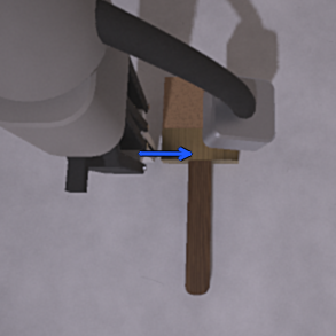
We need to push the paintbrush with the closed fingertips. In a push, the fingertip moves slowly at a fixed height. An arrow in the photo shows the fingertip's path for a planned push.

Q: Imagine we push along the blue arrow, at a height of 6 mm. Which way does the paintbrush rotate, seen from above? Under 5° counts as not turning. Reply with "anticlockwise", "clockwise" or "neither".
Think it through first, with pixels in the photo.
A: The push goes from [140, 153] to [189, 153].
In the photo, it goes mostly right.
The center of mass is at [200, 154].
The push's line passes through the center of mass.
Pushing right, through the center of mass, slides it with almost no turn.
Answer: neither
